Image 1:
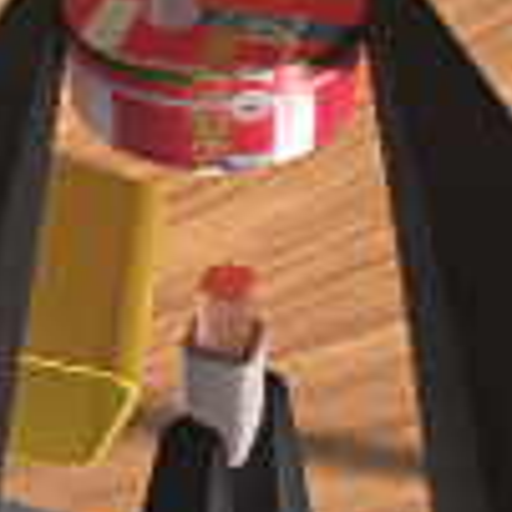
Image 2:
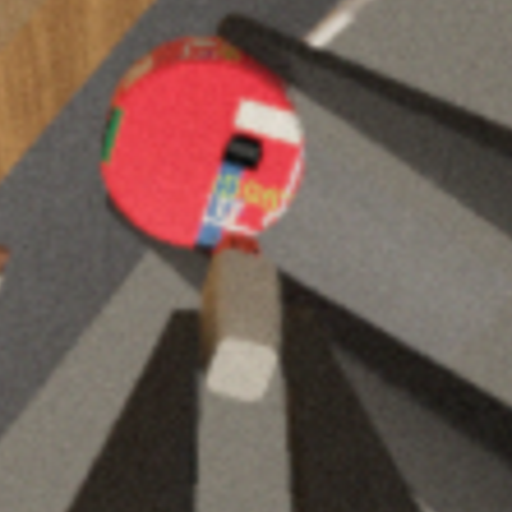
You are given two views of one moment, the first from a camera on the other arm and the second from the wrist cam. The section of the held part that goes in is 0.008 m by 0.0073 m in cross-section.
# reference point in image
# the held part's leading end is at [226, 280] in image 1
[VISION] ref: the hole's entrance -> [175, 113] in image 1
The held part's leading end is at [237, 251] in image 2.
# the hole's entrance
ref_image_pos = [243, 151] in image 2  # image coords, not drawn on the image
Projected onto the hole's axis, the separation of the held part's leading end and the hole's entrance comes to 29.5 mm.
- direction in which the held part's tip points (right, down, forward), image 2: [0.11, -0.43, 0.90]
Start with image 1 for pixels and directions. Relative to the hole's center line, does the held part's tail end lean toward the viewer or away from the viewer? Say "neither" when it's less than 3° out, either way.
neither
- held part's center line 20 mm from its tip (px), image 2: [239, 305]
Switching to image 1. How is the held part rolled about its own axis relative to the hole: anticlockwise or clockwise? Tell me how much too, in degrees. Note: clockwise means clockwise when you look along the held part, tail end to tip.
Unclear from this view: somewhere between 9° clockwise and 19° anticlockwise. A closer look or another angle would help.
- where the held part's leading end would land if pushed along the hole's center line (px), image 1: [227, 125]
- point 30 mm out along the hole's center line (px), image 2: [246, 213]
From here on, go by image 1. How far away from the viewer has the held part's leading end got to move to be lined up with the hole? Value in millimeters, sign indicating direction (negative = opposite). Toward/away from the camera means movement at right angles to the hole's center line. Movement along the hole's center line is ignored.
+3.0
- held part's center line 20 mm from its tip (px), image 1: [223, 368]
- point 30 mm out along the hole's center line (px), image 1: [178, 270]
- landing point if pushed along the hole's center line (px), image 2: [236, 186]
